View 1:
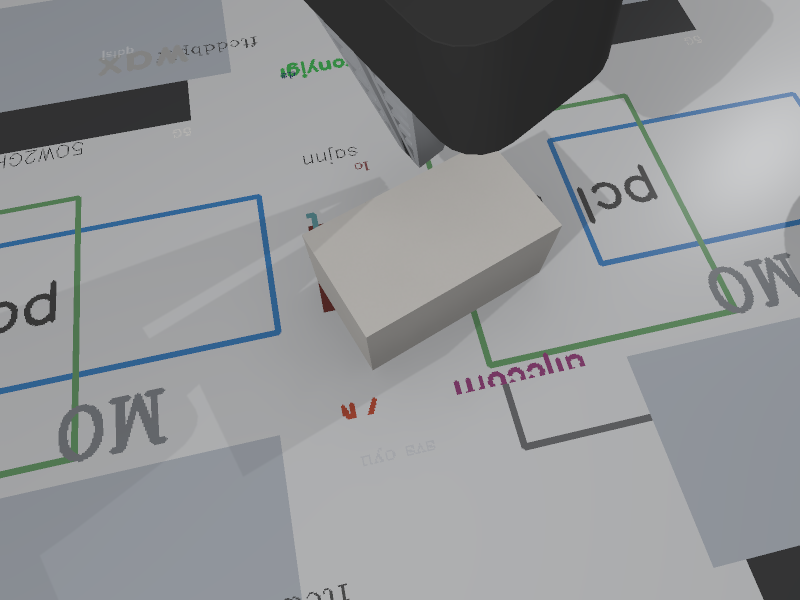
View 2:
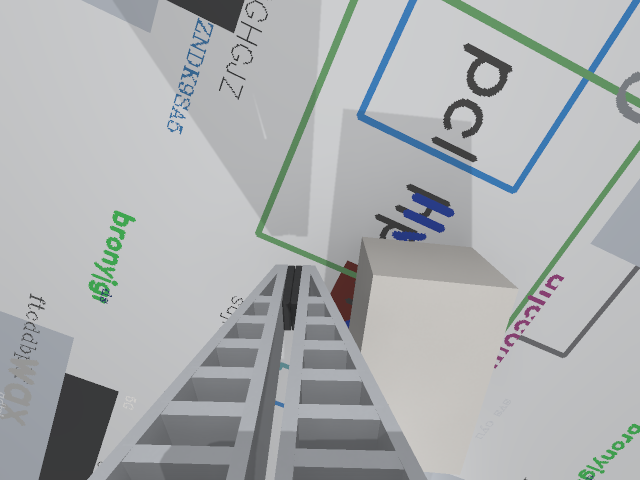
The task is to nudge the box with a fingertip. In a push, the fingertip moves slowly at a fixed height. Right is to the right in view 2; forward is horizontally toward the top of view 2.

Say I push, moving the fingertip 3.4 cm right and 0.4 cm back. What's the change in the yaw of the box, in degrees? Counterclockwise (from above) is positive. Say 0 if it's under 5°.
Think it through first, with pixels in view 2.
The push goes from (295, 278) to (394, 290).
In view 2, it goes mostly right.
The center of mass is at (409, 352). Projected to the push's height, it's at (407, 347).
The push's line passes above the center of mass.
Pushing right, above the center of mass, turns it clockwise.
Answer: -27

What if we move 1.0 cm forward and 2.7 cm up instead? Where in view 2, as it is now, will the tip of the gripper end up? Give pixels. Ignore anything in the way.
(286, 286)

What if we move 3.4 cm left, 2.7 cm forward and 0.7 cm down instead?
(196, 197)

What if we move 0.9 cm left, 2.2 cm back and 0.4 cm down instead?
(273, 325)

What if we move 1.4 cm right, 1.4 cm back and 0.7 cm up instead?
(337, 325)
